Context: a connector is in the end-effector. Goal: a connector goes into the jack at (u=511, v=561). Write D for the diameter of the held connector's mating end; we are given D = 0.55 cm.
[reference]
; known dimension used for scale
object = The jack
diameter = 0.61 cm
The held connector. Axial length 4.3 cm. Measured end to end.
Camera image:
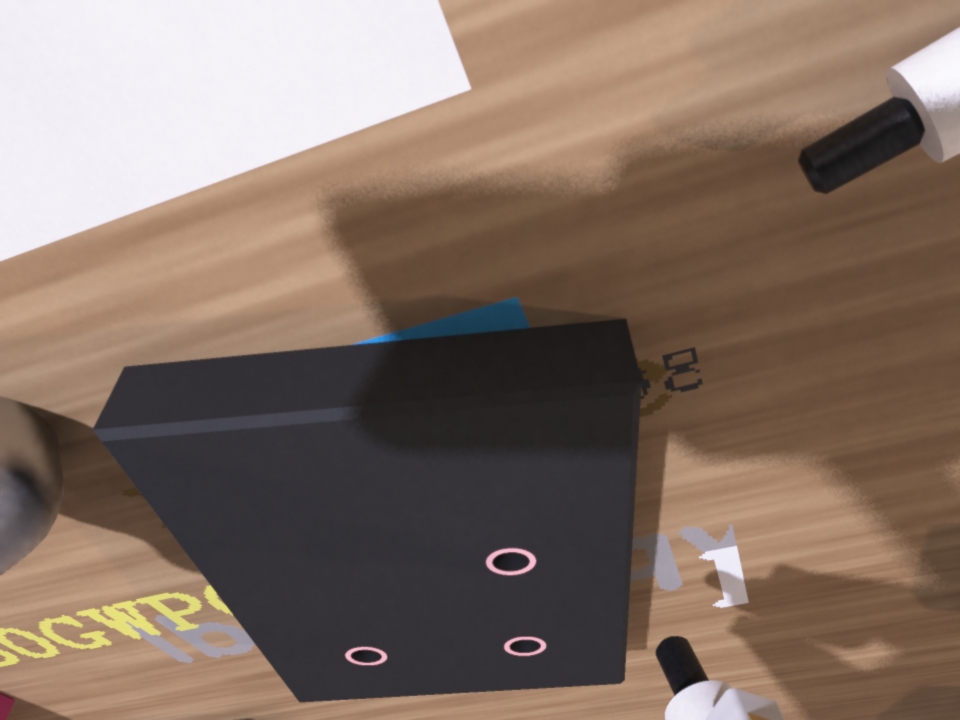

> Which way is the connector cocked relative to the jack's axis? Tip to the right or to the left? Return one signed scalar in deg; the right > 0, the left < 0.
-11
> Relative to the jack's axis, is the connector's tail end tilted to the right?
yes
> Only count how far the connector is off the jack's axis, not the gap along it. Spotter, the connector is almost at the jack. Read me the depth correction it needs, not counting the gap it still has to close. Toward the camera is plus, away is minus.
+9 mm
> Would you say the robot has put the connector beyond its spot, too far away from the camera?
Yes
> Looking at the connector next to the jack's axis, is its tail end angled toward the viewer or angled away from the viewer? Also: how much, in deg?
15° toward
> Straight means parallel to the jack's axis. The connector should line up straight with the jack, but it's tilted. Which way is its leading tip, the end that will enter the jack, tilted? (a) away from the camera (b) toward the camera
a
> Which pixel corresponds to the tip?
[670, 644]
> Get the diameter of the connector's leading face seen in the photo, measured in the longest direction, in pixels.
25
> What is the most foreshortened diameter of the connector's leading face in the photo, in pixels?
16
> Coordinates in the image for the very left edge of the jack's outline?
[492, 563]
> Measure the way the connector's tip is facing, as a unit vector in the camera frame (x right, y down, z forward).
[-0.16, -0.44, 0.88]
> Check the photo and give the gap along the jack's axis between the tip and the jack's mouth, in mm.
12
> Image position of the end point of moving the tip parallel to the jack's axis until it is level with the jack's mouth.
[655, 575]
